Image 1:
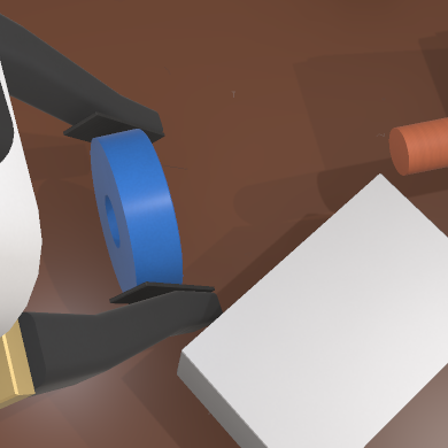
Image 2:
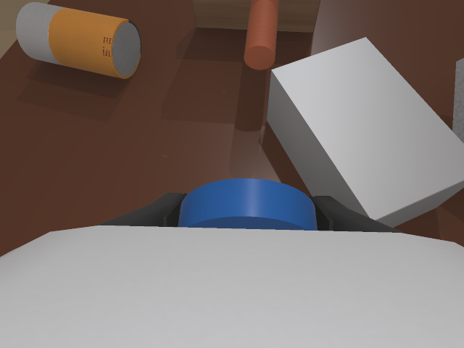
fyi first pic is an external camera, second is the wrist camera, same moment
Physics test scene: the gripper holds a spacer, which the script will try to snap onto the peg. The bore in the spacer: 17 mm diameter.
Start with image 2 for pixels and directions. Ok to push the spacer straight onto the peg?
No. Tilt the spacer's back end 4° left and 5° away from the camera, pivoting on its leading end. Move the spacer 1.1 mm left and 8.1 mm toward the camera. Then push it straight on.
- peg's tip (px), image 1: [398, 151]
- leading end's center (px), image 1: [156, 211]
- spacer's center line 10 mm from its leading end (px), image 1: [124, 218]
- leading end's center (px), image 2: [247, 213]
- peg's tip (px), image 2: [259, 58]
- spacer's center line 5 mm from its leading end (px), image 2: [247, 224]
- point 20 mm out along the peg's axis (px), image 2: [256, 90]
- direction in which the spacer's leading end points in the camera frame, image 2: [0.04, -0.84, 0.55]
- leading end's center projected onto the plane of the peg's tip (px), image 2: [260, 71]
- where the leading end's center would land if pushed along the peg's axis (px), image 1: [392, 164]
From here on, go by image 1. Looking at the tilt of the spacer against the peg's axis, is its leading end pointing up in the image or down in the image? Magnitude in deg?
up, 2°
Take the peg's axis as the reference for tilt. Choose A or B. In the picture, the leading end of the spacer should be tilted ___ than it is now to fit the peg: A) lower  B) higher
A
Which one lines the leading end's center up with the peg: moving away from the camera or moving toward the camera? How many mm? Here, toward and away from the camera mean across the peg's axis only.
toward, 7.4 mm
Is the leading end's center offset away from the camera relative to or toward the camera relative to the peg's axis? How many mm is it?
away, 7.4 mm
